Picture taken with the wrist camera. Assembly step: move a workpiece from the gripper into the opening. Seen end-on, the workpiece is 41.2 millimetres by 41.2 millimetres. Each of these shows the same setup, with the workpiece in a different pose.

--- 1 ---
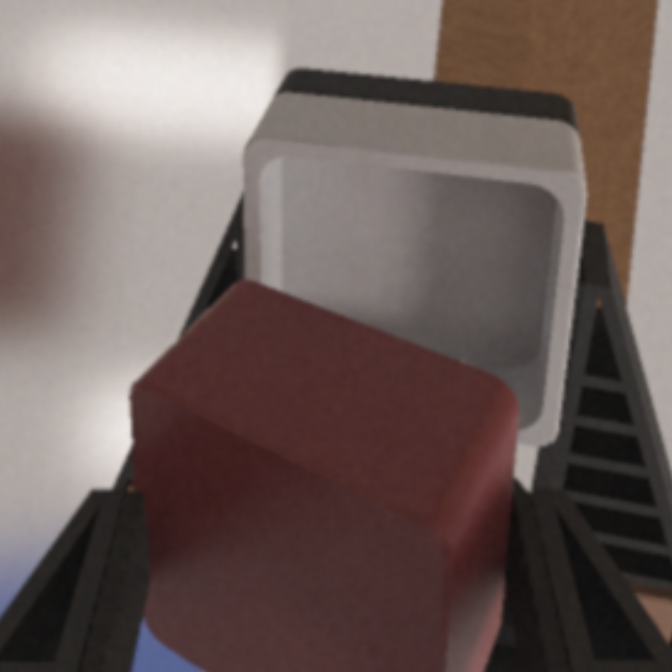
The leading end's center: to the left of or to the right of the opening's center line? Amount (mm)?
2 mm left
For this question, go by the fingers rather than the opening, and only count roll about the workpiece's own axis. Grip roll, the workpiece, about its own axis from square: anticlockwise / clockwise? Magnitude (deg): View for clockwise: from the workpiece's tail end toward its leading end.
1° clockwise
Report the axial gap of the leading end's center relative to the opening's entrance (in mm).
18

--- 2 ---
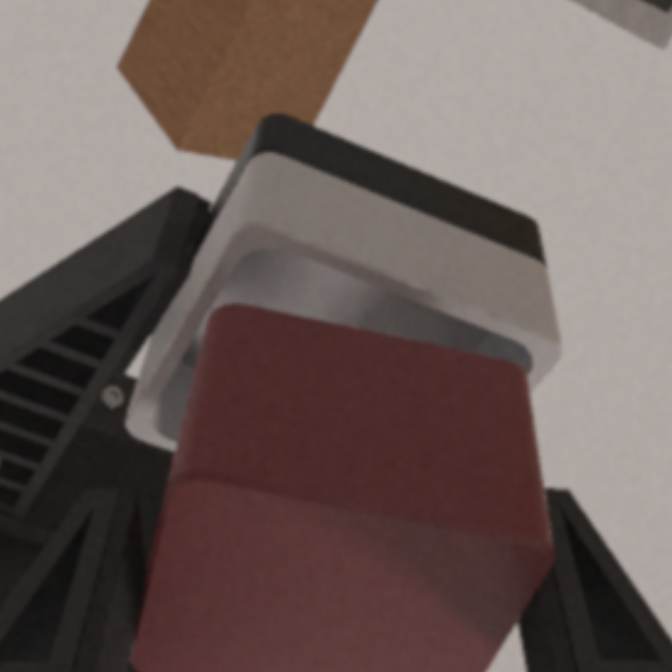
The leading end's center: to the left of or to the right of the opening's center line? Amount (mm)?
1 mm right
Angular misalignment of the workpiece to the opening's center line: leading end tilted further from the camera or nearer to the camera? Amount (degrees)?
0°
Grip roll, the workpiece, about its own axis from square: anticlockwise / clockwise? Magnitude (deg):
13° clockwise
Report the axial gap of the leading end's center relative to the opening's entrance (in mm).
7

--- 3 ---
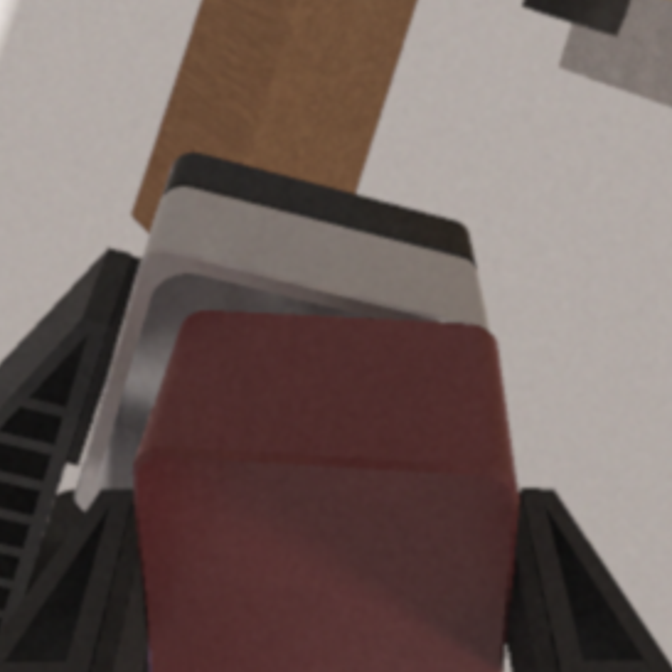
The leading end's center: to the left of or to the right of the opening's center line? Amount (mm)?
8 mm right
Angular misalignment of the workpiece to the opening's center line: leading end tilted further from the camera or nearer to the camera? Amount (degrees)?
1° further
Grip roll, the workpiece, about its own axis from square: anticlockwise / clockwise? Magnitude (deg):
0°
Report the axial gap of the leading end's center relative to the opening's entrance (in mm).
4

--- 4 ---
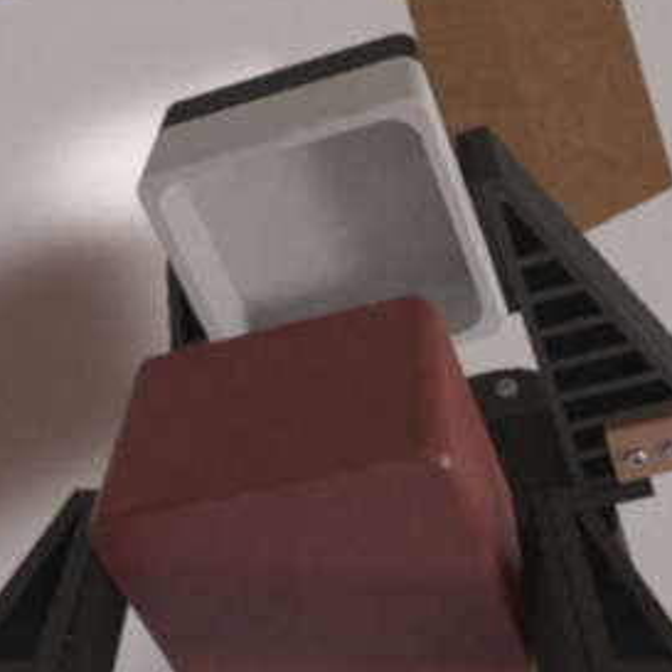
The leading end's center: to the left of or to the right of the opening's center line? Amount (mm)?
1 mm right
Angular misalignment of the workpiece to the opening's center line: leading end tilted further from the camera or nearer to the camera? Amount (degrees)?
2° nearer
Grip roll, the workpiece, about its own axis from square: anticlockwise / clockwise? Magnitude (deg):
19° anticlockwise
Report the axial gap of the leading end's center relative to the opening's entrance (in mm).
29

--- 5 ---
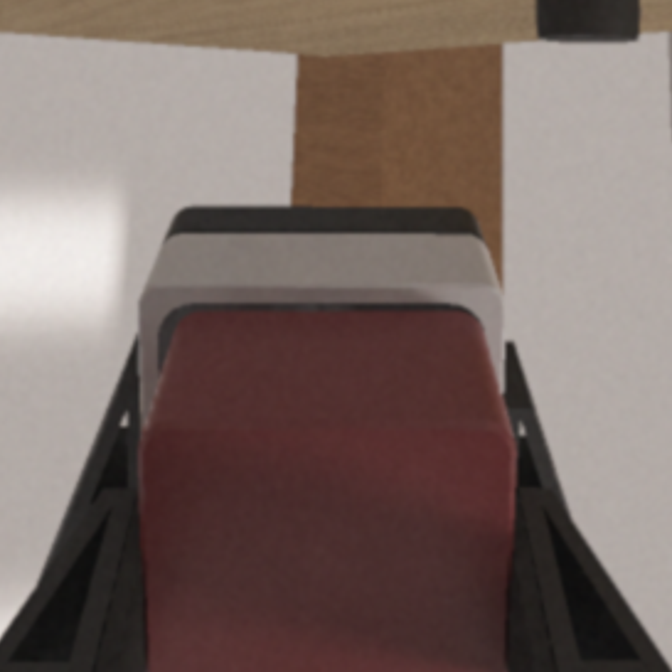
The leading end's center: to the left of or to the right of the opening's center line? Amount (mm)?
1 mm right
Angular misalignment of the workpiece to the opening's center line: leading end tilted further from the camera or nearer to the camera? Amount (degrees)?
0°
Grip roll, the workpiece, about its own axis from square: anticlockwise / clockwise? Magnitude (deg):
0°
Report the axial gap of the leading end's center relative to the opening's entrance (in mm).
0

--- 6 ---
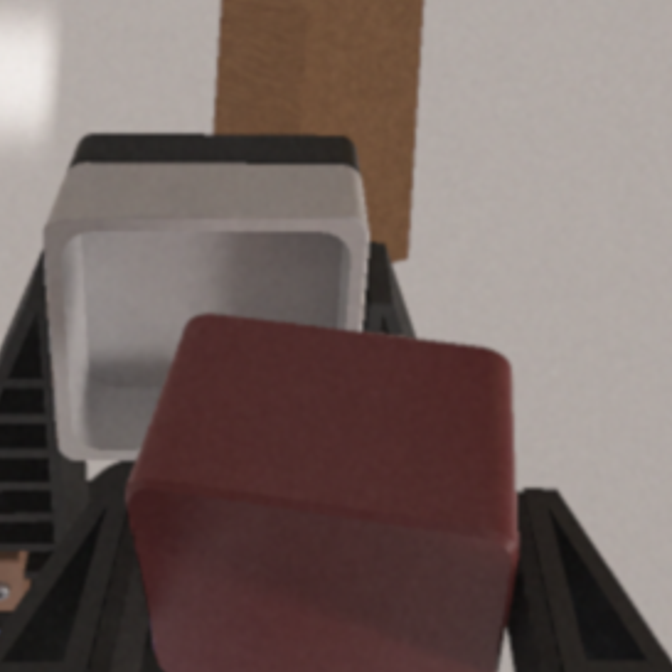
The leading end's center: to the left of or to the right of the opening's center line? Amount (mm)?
20 mm right
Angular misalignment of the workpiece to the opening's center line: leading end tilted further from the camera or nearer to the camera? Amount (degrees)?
8° nearer
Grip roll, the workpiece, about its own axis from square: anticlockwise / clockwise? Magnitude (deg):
0°
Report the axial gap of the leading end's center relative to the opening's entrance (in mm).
23
